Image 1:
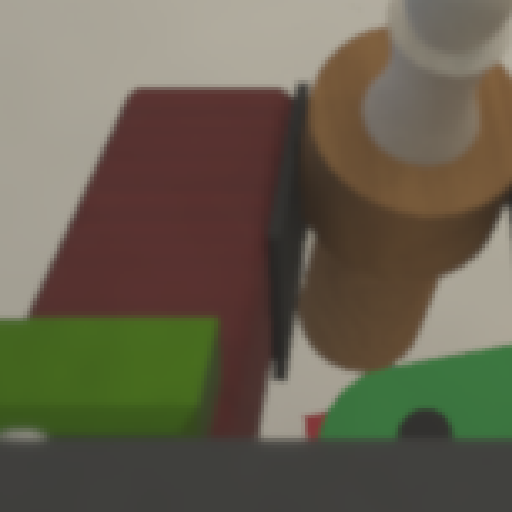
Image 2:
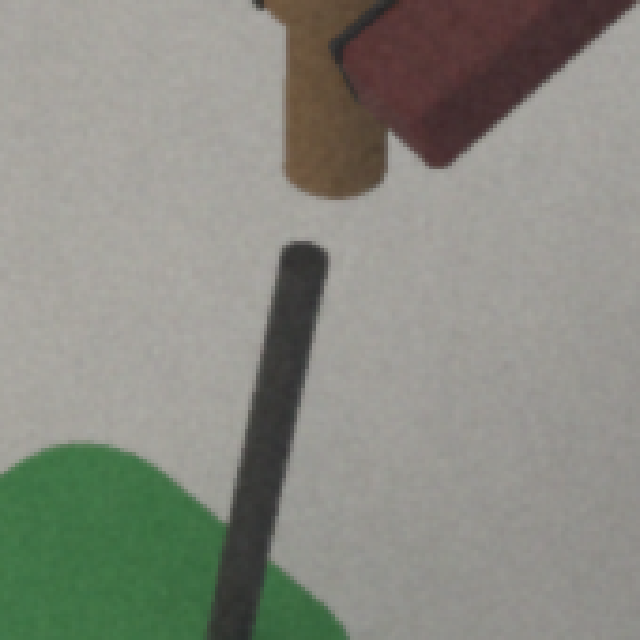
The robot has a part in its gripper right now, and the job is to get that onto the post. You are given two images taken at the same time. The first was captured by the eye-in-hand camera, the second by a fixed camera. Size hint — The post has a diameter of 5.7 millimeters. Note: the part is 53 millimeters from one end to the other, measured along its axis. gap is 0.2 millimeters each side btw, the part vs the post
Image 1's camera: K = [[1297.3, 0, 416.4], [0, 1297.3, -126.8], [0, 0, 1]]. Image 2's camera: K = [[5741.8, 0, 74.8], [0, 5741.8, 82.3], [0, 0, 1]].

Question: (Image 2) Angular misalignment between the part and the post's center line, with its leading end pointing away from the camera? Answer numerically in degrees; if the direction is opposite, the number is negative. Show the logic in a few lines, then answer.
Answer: If it were straight, the part would be seen about 45° from end-on
It's seen about 56° from end-on
Its tail end leans 56 - 45 = 11° further from the camera, so its leading end points nearer to the camera
Final answer: -11
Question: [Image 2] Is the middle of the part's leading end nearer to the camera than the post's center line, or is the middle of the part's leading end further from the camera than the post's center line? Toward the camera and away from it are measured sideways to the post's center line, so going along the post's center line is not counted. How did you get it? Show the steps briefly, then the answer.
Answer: Image 2: leading end at (335, 171), post at (304, 258)
Image 1: leading end at (359, 312), post at (424, 435)
Let g be the gap along the axis, d the offset away from image 2's camera, and s the offset to the right in image 2
s ≈ 1.4 mm
In image 2 it looks 9.9 mm out along the axis: 0.69 g + 0.72 d = 9.9
In image 1 it looks 11.0 mm out along the axis: 0.39 g - 0.74 d - 0.54 s = 11.0
Solving: g = 20.0 mm, d = -5.4 mm
Final answer: nearer
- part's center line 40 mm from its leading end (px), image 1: (440, 52)
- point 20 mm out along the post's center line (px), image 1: (411, 340)
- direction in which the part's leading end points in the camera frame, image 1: [-0.17, 0.69, 0.71]
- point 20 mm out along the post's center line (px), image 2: (329, 134)
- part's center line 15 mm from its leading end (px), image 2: (338, 56)
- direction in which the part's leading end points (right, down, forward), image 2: [0.00, 0.84, 0.55]
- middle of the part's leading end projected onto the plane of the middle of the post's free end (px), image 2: (310, 294)
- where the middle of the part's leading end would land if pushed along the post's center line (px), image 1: (378, 408)
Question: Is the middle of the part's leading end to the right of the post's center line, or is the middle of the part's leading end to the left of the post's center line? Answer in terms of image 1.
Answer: left
